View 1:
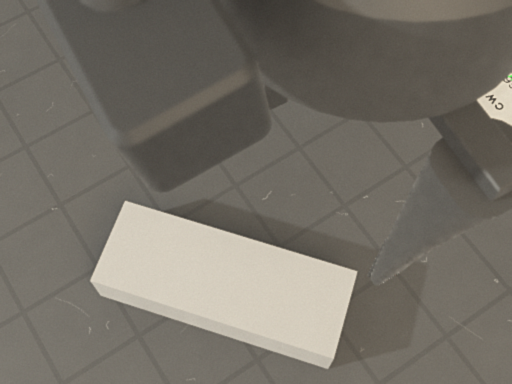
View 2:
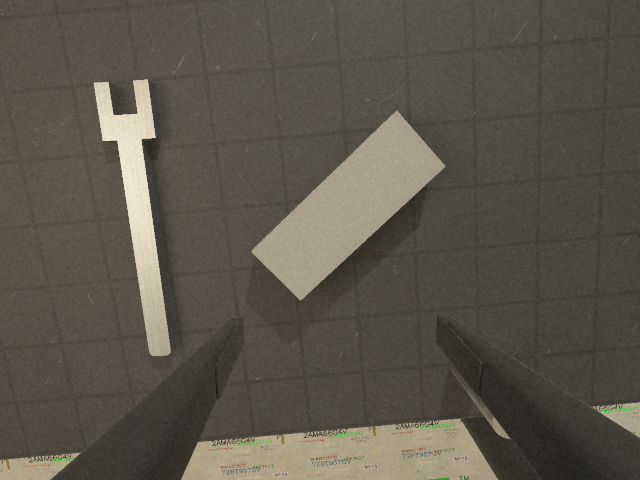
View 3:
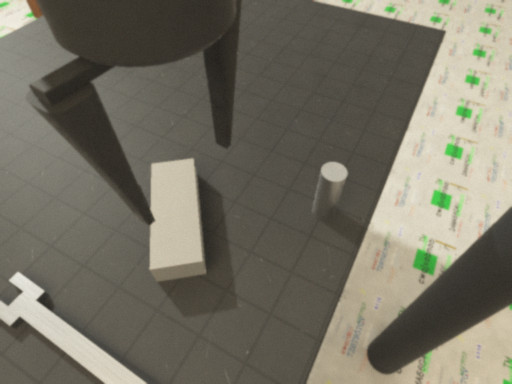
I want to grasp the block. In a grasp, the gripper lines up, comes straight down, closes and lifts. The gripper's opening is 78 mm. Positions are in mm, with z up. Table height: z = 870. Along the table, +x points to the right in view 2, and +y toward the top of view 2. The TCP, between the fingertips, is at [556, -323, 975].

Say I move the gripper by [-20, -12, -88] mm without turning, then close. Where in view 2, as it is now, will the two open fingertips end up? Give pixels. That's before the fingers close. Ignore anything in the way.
[240, 291] and [359, 290]

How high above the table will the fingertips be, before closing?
17 mm

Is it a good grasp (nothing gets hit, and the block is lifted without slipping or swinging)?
No.

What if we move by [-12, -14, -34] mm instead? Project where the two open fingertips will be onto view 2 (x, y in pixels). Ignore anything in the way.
[233, 327] and [387, 326]

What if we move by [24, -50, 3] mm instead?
[304, 446] and [489, 443]

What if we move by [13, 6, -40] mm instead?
[283, 287] and [434, 286]

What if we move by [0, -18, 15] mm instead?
[237, 392] and [447, 390]

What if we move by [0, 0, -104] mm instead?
[274, 267] and [385, 267]

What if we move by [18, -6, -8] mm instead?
[291, 334] and [470, 332]

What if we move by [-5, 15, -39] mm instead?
[248, 270] and [401, 269]

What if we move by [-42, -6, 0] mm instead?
[140, 345] and [332, 343]
